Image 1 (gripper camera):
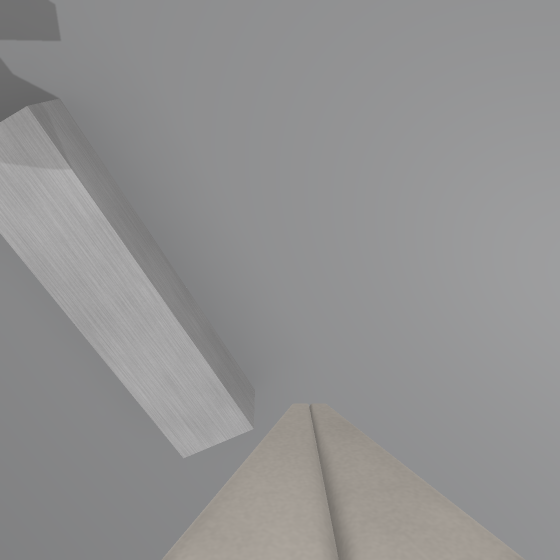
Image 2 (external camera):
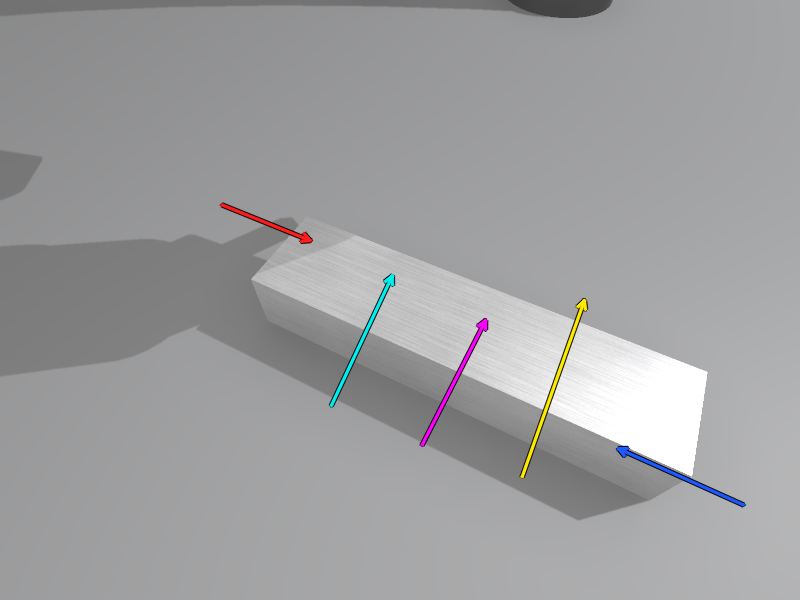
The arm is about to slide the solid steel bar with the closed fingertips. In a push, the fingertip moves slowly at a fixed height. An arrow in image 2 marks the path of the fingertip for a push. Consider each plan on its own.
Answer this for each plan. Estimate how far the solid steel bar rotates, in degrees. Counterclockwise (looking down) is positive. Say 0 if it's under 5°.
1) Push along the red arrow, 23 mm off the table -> 0
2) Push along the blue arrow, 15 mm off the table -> 0
